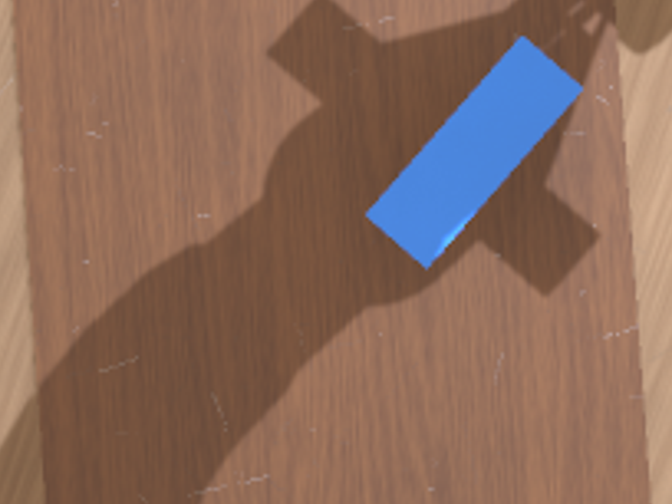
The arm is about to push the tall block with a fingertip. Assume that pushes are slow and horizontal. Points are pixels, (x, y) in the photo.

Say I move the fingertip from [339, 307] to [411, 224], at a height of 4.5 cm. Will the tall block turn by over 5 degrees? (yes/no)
no
